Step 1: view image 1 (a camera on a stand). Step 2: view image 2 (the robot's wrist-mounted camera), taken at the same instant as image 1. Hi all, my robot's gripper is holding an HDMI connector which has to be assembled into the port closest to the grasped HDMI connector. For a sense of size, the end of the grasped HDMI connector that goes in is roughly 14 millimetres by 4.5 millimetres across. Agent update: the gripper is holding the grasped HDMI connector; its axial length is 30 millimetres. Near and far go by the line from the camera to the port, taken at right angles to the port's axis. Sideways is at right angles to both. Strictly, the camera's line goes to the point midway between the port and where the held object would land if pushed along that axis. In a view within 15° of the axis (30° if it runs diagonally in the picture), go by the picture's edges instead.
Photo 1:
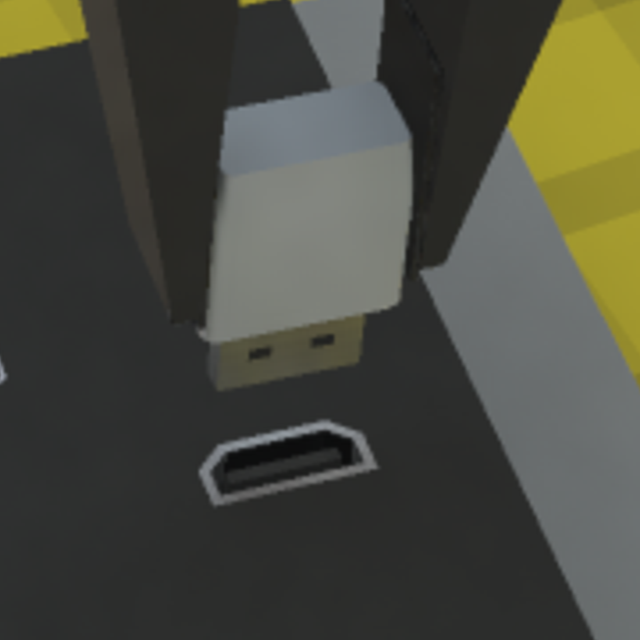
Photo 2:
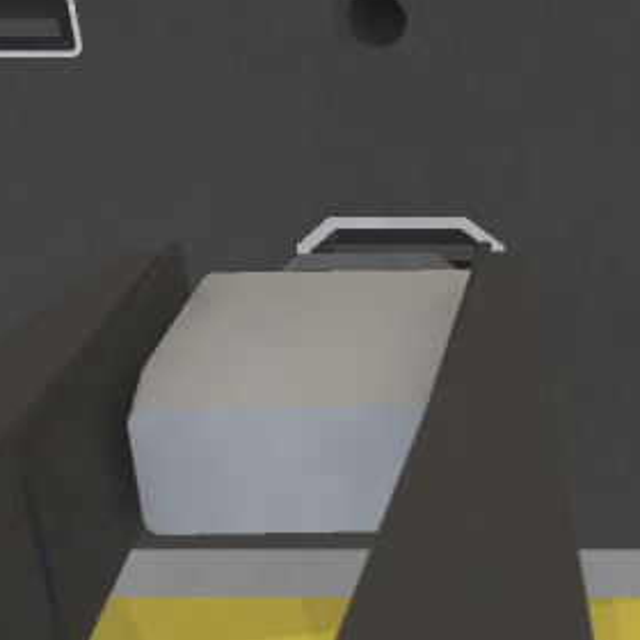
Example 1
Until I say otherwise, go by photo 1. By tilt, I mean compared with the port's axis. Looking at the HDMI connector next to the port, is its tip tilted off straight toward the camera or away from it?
Its tip is tilted off toward the camera.

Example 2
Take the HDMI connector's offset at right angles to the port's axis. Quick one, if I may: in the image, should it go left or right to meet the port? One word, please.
right

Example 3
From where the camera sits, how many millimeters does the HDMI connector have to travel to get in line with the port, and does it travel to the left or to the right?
1.3 mm, to the right

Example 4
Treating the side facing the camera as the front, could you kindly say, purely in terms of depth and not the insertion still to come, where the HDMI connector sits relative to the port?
Behind it
